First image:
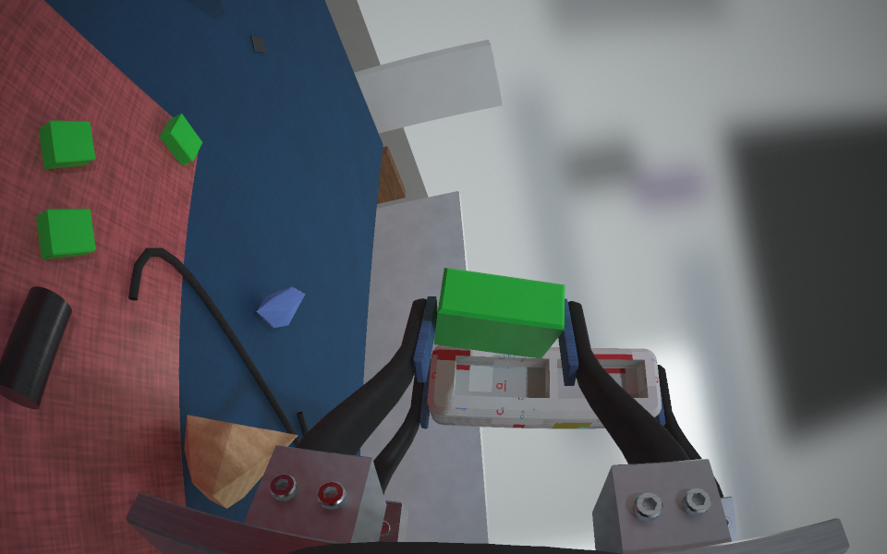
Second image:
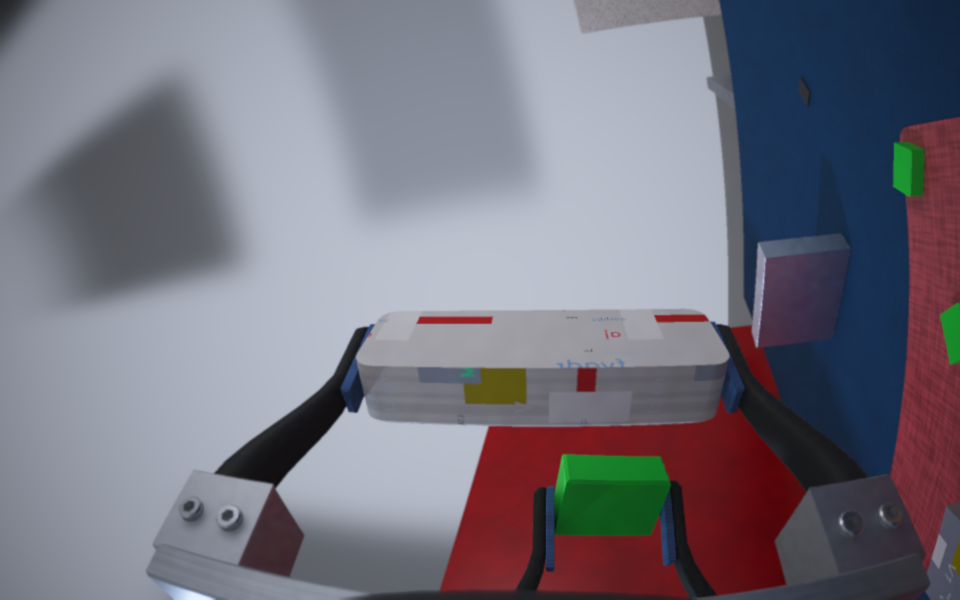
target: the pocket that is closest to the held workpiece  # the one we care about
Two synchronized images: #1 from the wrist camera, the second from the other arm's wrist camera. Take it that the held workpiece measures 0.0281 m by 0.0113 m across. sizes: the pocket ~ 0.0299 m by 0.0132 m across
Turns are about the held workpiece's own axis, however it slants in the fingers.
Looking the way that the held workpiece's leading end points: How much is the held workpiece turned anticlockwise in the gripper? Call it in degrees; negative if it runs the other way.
-3
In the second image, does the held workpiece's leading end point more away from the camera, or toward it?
toward
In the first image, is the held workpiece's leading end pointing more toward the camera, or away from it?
away
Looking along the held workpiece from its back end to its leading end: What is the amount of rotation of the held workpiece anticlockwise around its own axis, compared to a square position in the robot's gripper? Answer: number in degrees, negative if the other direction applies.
-3
